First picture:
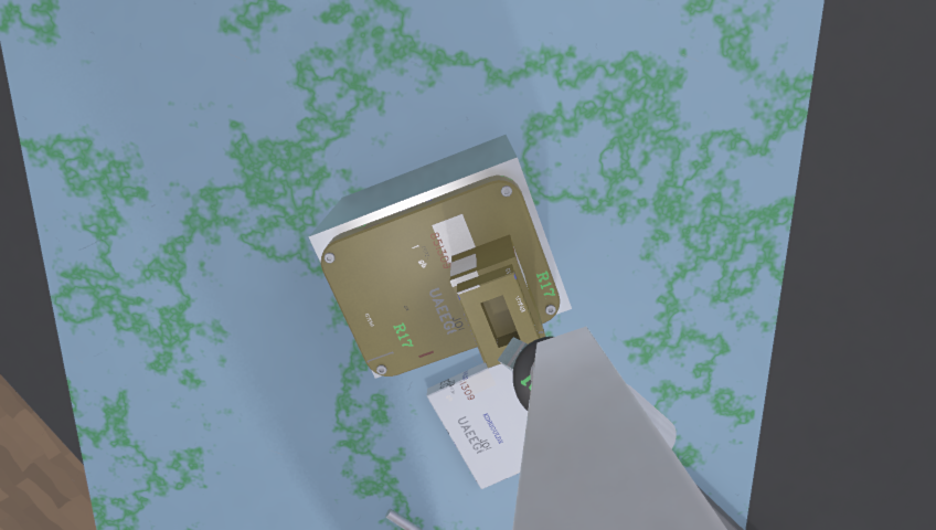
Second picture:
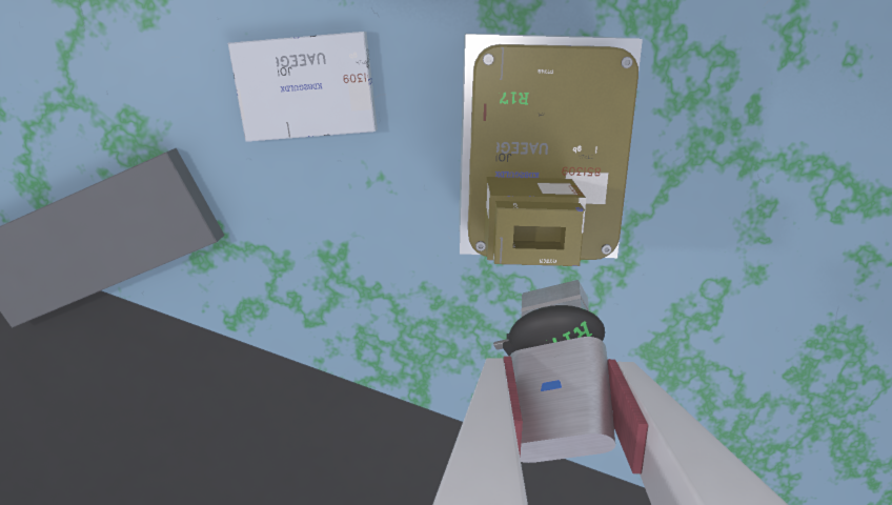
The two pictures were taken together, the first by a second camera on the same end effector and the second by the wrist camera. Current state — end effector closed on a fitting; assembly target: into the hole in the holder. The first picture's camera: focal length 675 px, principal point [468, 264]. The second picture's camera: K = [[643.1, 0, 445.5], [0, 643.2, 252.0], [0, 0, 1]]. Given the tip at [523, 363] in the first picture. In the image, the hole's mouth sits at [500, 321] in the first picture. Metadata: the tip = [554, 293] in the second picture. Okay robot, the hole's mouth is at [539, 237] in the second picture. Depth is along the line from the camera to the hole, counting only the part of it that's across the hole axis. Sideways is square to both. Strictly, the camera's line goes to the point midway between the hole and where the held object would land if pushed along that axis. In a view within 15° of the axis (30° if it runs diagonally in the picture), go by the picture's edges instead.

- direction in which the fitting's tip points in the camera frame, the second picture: [0.09, -0.74, 0.67]
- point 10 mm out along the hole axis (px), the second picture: [542, 246]
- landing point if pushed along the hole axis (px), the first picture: [514, 315]
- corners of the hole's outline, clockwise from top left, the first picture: [480, 303], [503, 294], [520, 340], [498, 348]
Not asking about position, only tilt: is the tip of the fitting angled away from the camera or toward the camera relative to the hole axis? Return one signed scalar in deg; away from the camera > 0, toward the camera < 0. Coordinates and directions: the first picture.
2
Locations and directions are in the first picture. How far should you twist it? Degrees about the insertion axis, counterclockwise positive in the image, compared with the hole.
-27
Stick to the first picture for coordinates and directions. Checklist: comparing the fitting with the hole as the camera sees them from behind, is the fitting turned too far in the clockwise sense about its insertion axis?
No
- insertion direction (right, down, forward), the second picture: [0.02, -0.33, 0.94]
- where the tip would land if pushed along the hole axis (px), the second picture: [539, 252]
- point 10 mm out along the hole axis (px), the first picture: [502, 333]
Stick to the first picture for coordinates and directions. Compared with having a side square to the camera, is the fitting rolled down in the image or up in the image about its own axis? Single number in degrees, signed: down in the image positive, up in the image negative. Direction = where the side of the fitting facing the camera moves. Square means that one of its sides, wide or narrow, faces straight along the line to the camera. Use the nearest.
-9
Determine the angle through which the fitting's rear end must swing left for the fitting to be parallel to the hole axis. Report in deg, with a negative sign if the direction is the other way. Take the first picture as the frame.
28
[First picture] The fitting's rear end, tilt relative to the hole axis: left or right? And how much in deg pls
right, 28°
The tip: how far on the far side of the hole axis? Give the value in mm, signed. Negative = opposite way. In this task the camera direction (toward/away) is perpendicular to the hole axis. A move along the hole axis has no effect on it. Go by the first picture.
-1.5
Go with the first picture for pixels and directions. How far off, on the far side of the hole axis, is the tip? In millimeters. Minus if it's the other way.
-1.5
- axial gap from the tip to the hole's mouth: 38.3 mm
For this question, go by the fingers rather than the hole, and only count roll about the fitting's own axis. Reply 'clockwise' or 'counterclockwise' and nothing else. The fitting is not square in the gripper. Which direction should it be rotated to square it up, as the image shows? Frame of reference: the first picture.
clockwise
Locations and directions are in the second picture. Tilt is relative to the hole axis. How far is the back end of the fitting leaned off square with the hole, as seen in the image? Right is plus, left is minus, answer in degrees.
-14°
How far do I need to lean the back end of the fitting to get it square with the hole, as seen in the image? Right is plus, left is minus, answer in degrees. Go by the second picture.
14°
